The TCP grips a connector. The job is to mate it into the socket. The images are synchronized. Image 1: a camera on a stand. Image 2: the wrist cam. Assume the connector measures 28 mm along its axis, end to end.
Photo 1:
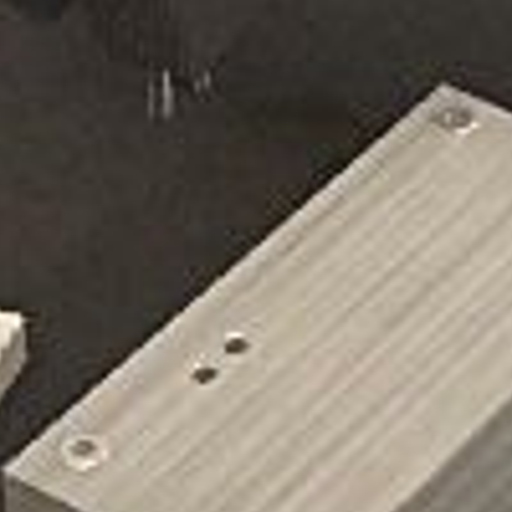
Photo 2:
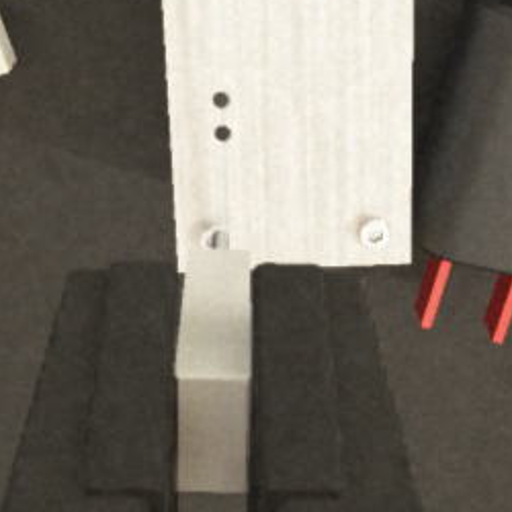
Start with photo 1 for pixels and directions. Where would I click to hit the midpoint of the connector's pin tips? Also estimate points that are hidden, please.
(180, 97)
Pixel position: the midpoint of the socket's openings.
(219, 358)
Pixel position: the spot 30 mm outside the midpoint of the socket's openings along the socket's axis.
(202, 123)
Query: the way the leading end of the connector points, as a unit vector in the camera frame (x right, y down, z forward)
[-0.01, 0.80, 0.61]
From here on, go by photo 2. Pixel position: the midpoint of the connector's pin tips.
(220, 259)
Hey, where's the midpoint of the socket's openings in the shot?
(221, 117)
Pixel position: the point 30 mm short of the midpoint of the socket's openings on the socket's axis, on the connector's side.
(221, 215)
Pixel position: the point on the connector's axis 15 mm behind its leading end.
(216, 340)
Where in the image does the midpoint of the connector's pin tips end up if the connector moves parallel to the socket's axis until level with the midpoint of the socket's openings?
(220, 135)
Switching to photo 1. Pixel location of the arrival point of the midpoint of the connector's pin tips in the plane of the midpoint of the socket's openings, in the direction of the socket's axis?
(201, 372)
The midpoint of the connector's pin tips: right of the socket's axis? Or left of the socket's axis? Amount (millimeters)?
1.9 mm left
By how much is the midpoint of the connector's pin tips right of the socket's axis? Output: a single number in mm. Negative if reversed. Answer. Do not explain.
-1.9
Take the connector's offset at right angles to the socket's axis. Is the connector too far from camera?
No
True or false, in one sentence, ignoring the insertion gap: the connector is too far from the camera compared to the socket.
False, it is not too far from the camera.
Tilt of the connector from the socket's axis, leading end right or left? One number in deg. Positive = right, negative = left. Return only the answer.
1
